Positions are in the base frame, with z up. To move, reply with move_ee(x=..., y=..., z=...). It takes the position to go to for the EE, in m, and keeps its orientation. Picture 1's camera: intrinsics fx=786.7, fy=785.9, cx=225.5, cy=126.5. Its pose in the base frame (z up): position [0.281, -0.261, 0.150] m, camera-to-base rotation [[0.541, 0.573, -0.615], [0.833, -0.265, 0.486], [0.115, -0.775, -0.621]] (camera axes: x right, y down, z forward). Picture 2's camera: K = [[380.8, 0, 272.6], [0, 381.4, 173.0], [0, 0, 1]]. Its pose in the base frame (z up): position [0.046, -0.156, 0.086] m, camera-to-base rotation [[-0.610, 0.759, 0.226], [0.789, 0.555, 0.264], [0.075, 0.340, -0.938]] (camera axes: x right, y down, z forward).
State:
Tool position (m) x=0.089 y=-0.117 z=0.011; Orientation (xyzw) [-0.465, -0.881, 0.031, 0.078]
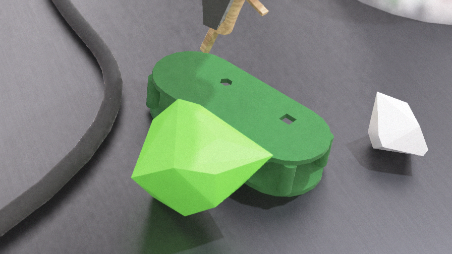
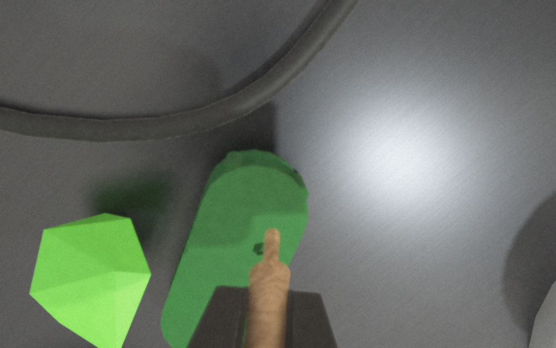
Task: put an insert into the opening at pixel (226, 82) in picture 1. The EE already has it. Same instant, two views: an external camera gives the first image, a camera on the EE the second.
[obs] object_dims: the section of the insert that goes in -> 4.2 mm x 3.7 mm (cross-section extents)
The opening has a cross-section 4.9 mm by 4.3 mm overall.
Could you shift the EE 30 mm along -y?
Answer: move_ee(x=0.089, y=-0.147, z=0.011)
